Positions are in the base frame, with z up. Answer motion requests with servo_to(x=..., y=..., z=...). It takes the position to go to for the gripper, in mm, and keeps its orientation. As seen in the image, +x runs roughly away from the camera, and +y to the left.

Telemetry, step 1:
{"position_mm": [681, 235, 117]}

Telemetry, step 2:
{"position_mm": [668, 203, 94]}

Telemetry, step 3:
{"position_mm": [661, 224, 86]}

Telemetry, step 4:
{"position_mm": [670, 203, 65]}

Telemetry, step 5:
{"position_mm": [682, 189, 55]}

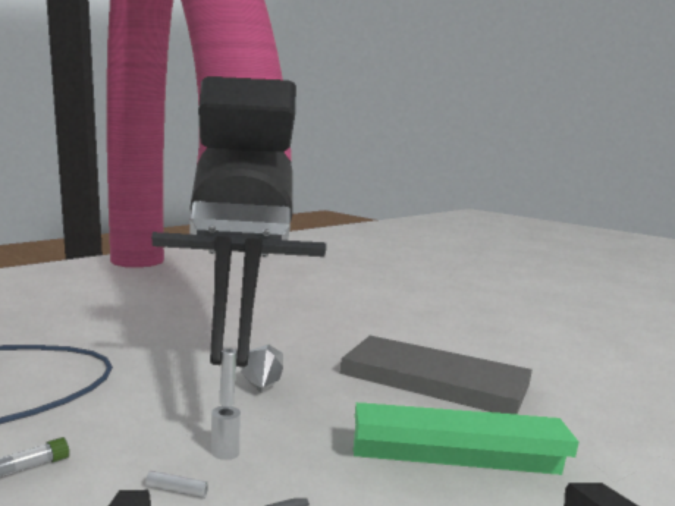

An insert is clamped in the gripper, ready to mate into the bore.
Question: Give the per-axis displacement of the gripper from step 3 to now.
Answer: [21, -35, -31]

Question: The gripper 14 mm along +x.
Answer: servo_to(x=696, y=189, z=55)
